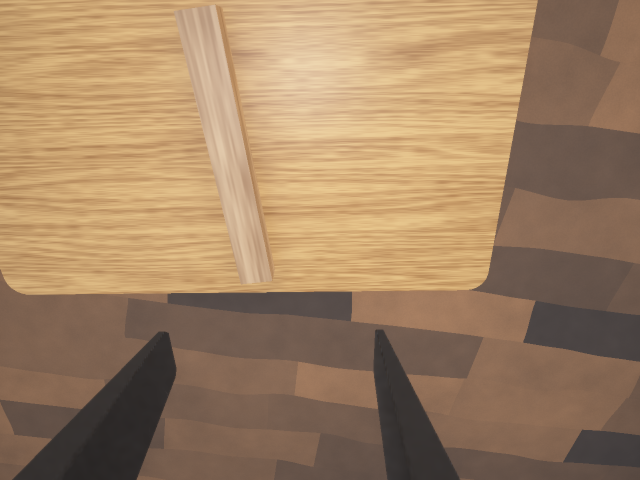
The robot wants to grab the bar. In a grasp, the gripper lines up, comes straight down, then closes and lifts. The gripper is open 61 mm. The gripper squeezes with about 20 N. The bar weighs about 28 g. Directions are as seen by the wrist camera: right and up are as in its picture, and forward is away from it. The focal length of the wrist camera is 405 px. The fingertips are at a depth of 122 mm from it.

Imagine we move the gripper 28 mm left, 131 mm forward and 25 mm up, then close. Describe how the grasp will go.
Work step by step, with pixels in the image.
Open fingertips: (203, 254) and (301, 253)
Their height above the table: 9 mm
Way in: clear.
The fingers overlap it by 6 mm from their tips.
Width at the pads: 21 mm
Once gripped, the pads press on it head-on.
Weight: about 28 g
Center of mass: (232, 161), 58 mm horizontally from the middle of where it's gripped
The pads can hold that.
Answer: It's held firmly, and lifts cleanly.

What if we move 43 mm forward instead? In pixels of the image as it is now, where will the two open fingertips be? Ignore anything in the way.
(210, 322) and (360, 320)

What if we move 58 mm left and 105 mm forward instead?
(137, 300) and (245, 298)
